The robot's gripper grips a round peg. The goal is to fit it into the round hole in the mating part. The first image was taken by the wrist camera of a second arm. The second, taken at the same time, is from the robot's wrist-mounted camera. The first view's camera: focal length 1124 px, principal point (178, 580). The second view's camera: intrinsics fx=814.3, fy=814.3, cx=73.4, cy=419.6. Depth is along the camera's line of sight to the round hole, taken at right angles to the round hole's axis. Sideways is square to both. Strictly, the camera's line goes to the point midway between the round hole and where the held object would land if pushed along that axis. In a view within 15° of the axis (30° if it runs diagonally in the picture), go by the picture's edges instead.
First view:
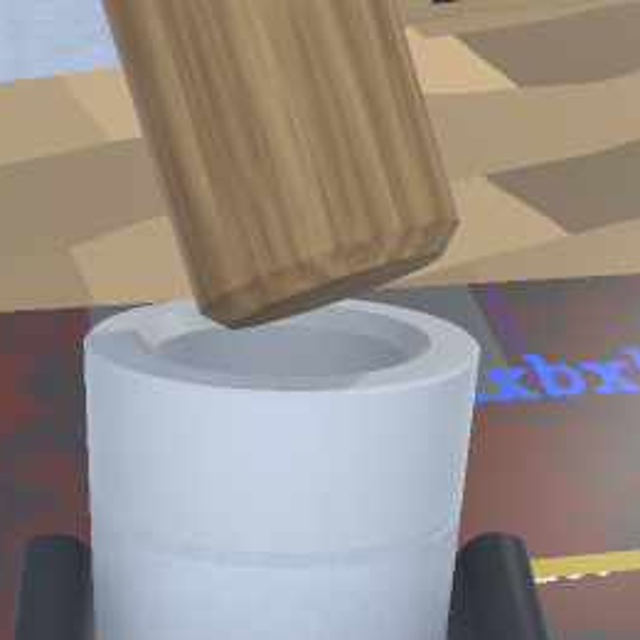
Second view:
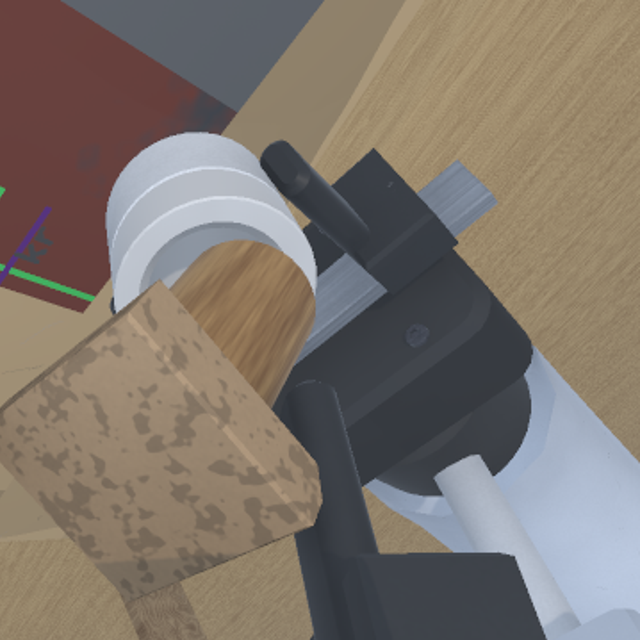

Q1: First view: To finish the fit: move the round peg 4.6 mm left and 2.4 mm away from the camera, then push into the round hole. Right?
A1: No. Swing the round peg's rear end 20 deg right and 18 deg towards the camera, pivoting on its tip. Then make that move, and slide it straight in.
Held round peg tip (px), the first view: (333, 292)
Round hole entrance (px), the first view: (279, 335)
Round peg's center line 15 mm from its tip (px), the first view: (282, 123)
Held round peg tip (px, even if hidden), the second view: (249, 300)
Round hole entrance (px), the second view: (215, 294)
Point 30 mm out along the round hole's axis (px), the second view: (245, 388)
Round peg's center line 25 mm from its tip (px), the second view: (201, 370)
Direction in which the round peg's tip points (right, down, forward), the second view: [0.44, -0.53, 0.73]
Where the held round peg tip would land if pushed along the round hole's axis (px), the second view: (244, 288)
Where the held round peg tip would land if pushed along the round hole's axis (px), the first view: (330, 343)
